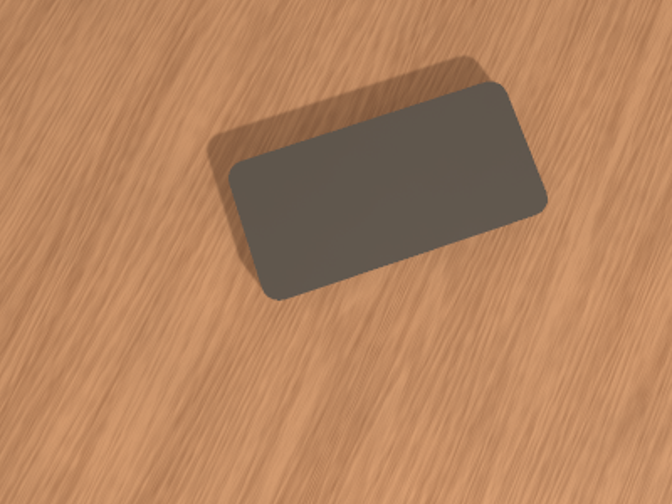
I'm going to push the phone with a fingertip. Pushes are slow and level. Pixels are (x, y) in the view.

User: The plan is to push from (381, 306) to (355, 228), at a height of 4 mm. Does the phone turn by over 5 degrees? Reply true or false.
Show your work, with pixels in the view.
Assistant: In the view, it goes mostly up.
The center of mass is at (386, 188).
The push's line passes left of the center of mass.
Pushing up, left of the center of mass, turns it clockwise.
Answer: true
